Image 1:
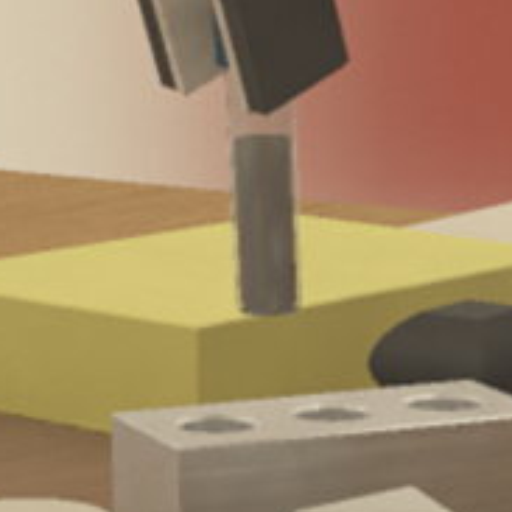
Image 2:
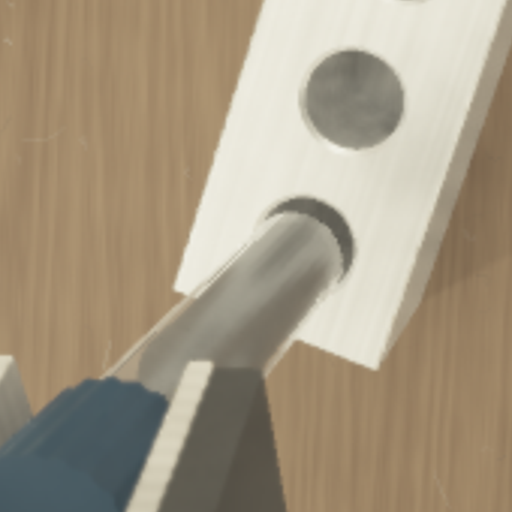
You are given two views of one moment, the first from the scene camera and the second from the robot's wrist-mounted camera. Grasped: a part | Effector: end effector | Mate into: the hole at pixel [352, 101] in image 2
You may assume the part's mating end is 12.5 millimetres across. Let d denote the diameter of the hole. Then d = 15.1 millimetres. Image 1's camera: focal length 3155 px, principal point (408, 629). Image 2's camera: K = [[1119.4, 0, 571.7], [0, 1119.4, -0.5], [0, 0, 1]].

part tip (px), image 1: (269, 309)
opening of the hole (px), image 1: (332, 412)
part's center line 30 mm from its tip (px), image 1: (262, 149)
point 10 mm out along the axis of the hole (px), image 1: (332, 361)
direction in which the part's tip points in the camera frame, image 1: [0.03, 0.95, 0.31]
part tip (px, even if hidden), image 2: (298, 255)
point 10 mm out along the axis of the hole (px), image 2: (330, 116)
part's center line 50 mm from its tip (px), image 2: (93, 485)
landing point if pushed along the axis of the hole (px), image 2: (350, 204)
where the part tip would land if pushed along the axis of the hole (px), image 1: (270, 424)

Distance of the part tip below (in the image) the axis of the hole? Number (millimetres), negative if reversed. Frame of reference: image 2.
16

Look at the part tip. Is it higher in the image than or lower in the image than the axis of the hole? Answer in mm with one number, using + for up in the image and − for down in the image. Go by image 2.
-16

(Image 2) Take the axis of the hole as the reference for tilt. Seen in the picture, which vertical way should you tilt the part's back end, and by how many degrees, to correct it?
Up, 3°

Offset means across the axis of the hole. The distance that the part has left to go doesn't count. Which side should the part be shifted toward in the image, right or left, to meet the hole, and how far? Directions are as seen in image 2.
Right, 1 mm

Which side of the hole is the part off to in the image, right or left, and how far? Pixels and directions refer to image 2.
Left, 1 mm

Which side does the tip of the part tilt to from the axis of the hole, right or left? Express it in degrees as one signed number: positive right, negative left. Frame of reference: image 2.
0

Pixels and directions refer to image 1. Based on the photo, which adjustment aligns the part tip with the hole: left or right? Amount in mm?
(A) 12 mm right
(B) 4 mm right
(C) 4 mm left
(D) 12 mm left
A

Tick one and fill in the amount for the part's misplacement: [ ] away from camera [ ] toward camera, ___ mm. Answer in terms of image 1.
Toward camera, 10 mm

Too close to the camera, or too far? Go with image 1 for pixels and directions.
Too close.
